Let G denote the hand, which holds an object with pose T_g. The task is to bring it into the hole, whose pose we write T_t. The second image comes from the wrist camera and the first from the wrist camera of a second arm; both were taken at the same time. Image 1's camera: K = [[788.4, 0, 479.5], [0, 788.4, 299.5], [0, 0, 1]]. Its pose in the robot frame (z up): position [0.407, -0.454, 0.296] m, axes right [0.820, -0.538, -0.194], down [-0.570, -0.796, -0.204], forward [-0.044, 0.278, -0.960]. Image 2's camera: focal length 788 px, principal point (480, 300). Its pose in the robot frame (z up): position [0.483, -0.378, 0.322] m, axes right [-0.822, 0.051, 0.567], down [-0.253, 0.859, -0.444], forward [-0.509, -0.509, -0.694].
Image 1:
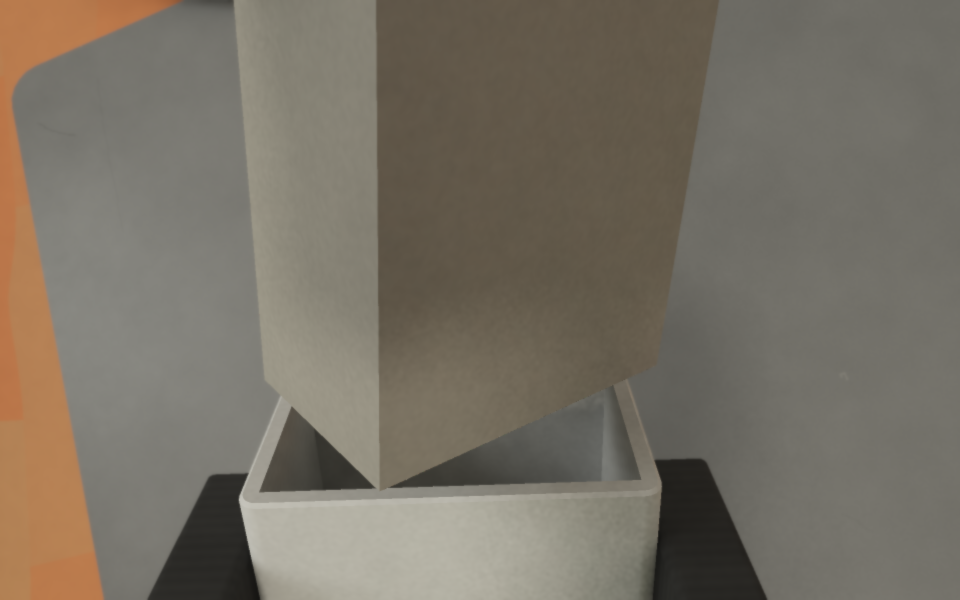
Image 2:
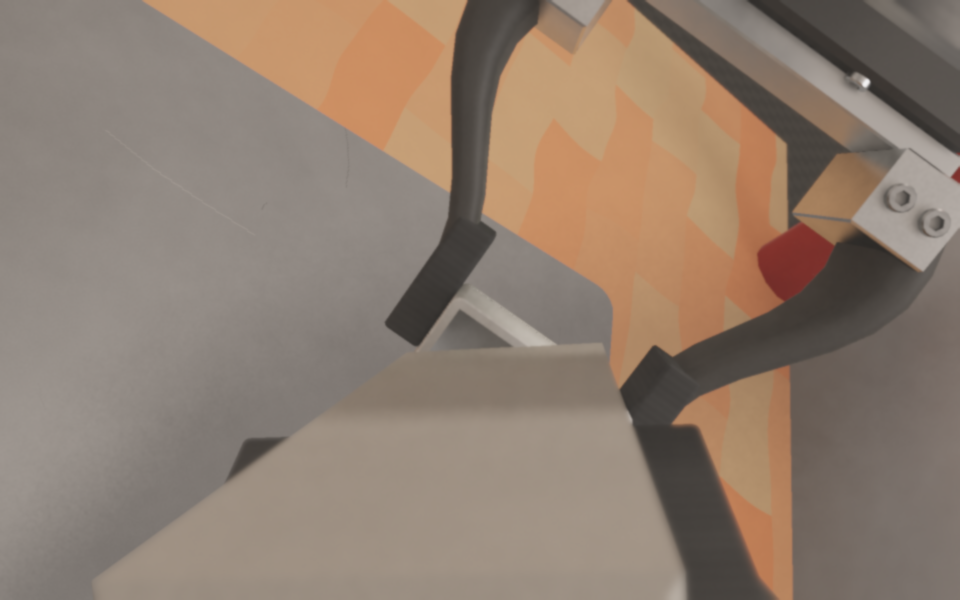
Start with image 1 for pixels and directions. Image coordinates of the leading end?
(467, 381)

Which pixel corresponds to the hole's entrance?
(452, 418)

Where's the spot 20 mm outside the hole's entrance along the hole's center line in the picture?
(443, 260)

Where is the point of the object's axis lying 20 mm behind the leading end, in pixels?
(476, 206)

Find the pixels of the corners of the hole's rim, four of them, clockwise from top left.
(305, 370), (605, 360), (641, 479), (258, 492)

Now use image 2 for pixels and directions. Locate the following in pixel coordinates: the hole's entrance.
(505, 414)

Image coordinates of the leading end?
(507, 403)

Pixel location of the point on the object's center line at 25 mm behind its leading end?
(495, 436)

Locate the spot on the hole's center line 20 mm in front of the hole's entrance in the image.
(504, 446)

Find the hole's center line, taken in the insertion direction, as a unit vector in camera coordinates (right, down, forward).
[0.04, -0.13, 0.99]

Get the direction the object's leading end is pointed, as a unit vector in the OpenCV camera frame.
[0.11, -0.08, 0.99]

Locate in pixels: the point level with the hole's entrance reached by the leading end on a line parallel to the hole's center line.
(507, 394)

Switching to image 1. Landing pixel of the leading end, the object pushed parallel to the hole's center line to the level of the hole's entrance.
(470, 436)

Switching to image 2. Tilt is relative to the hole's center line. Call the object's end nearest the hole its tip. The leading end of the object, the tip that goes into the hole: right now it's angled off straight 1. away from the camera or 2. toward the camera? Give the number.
1

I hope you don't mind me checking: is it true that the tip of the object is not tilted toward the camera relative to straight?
Yes

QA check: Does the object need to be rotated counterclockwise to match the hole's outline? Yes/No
No

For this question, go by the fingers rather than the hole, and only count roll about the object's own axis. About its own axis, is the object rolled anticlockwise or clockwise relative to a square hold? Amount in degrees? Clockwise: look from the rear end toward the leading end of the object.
Anticlockwise, 1°

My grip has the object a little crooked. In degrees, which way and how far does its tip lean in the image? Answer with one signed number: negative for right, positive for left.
-4°

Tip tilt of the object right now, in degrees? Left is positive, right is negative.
-4°

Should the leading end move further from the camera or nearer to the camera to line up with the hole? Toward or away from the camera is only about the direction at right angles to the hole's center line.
Further

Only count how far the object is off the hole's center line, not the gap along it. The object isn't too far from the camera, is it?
No, it isn't.

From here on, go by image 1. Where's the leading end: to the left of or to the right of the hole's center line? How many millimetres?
Right, 1.9 mm

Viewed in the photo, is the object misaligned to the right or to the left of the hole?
Right

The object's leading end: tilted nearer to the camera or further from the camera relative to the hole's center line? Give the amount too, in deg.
Further, 1°

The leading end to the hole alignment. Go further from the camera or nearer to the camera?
Further

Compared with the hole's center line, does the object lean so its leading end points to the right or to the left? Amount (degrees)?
Left, 5°

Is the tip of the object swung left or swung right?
It's swung left.
